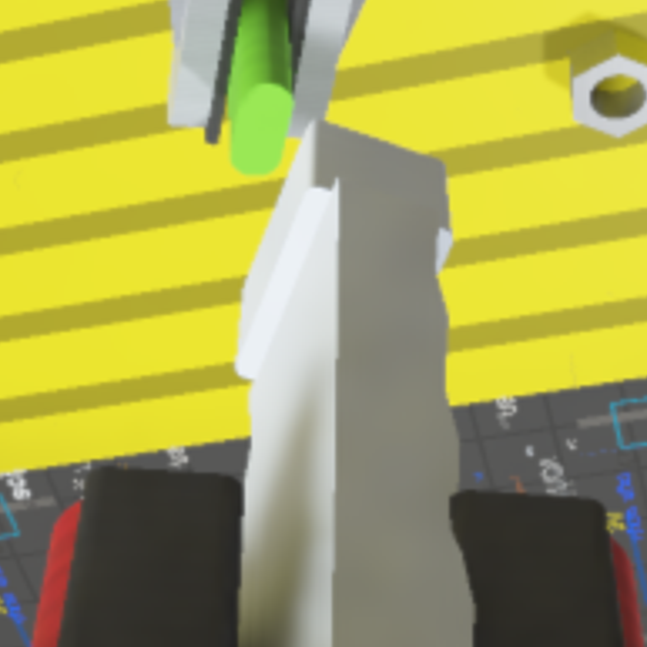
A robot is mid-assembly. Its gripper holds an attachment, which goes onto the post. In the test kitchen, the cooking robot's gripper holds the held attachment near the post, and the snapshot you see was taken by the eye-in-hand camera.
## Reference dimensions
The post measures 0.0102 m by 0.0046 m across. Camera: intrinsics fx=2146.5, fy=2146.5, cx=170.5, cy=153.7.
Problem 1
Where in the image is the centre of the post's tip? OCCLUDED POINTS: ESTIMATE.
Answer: x=261, y=131
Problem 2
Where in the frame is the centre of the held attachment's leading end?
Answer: x=343, y=228
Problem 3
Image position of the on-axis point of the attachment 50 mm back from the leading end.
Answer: x=340, y=589
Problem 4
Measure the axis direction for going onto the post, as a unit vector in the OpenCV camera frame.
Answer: [0.01, -0.62, 0.78]
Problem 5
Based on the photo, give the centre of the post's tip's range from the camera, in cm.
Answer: 18.5 cm
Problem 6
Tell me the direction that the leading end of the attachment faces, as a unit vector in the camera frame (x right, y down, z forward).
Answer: [0.08, -0.41, 0.91]
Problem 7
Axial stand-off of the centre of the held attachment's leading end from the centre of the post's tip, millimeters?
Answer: 11.2 mm
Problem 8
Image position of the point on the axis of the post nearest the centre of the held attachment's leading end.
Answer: x=264, y=215
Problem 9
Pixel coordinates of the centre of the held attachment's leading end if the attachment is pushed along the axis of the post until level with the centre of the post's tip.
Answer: x=335, y=143
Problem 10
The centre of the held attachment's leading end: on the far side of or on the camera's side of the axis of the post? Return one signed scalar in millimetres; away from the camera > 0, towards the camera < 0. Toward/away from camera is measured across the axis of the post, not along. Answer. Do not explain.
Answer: 1.9
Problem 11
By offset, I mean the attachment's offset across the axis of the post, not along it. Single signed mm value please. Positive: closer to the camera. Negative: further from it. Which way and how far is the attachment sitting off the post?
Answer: -1.9
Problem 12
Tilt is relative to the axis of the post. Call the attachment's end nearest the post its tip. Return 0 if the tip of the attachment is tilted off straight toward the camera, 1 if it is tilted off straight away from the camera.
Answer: 1
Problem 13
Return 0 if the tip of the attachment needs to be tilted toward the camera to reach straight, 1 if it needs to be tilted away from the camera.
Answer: 0
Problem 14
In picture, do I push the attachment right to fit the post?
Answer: No
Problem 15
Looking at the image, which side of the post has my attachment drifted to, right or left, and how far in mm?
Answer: Right, 6.3 mm
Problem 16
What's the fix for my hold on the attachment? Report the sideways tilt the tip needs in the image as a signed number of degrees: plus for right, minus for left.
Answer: -2.8°
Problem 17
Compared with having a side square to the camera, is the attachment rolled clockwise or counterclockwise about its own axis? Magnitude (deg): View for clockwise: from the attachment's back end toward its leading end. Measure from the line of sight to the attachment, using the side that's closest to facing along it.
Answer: Clockwise, 19.9°
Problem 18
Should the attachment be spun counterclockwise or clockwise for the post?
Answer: Counterclockwise
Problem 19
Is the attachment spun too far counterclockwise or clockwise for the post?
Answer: Clockwise
